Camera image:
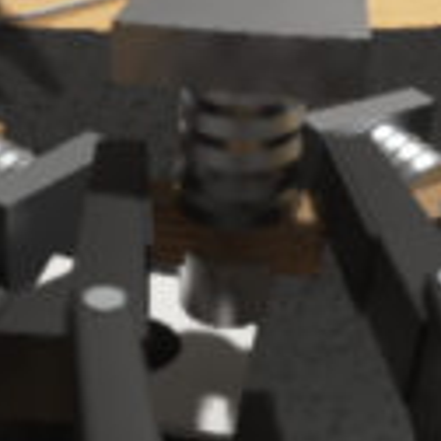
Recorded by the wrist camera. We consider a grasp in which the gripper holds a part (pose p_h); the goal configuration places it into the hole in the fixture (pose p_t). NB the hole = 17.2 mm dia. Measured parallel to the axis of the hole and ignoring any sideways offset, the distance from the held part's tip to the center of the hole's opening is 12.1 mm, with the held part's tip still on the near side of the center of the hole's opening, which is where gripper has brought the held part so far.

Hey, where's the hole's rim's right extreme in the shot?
[181, 346]

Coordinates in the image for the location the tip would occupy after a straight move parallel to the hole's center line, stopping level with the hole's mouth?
[220, 349]

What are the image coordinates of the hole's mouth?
[134, 342]

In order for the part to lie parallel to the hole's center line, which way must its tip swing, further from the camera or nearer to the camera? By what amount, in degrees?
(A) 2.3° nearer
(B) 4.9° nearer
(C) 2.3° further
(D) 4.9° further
C

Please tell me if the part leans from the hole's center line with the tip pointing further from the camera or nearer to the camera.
Nearer

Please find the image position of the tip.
[226, 302]

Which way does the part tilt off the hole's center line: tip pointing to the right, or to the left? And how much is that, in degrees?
Right, 1.2°

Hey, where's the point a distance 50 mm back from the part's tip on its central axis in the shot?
[245, 47]

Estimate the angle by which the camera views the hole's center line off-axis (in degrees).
47.2°

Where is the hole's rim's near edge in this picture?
[129, 373]

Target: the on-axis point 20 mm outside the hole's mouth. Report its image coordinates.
[138, 261]

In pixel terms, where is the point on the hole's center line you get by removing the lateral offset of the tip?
[136, 295]

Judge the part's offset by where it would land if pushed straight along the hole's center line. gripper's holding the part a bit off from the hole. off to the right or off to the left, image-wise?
to the right
